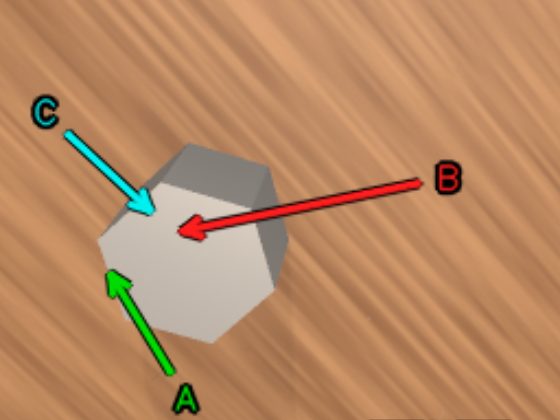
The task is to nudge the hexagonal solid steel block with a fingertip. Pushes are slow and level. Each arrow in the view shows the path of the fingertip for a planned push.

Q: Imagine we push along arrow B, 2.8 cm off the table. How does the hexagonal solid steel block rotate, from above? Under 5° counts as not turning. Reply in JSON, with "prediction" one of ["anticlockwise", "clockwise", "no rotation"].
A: {"prediction": "anticlockwise"}
